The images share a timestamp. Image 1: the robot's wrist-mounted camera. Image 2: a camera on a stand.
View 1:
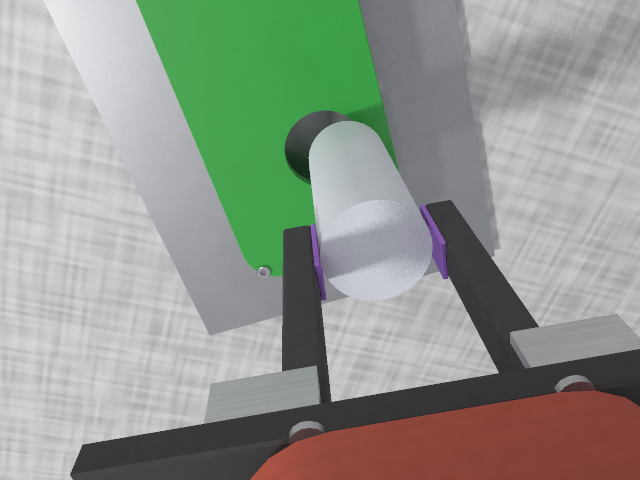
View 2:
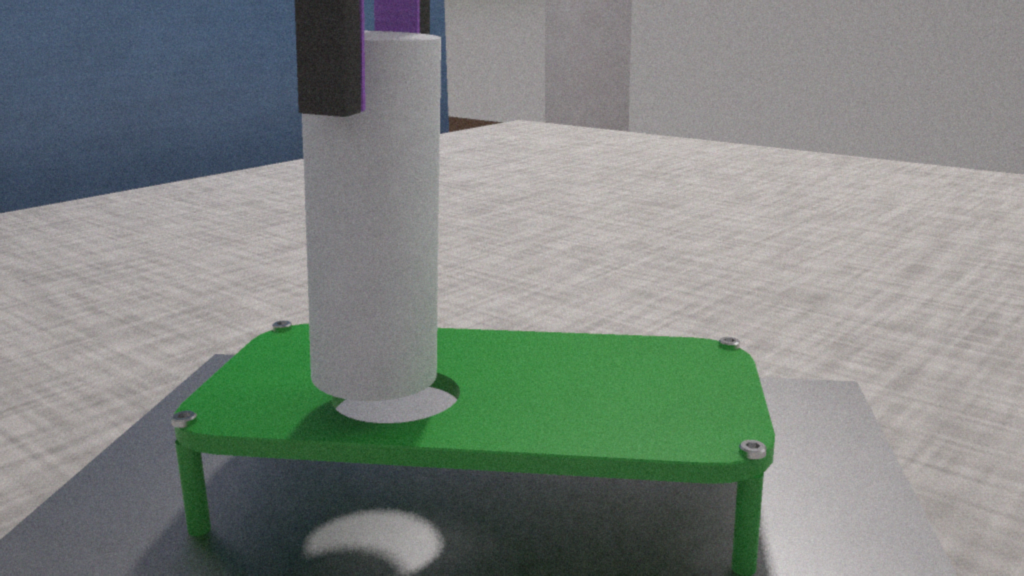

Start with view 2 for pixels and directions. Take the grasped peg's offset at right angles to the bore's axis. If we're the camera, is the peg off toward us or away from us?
toward us

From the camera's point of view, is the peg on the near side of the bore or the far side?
The near side.

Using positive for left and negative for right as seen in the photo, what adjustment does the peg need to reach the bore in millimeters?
-4.5 mm

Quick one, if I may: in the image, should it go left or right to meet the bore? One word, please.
right

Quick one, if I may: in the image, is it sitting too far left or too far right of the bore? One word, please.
left

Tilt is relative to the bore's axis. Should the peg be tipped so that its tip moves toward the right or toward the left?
Its tip should move toward the right.

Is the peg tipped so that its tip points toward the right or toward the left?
Its tip points toward the left.
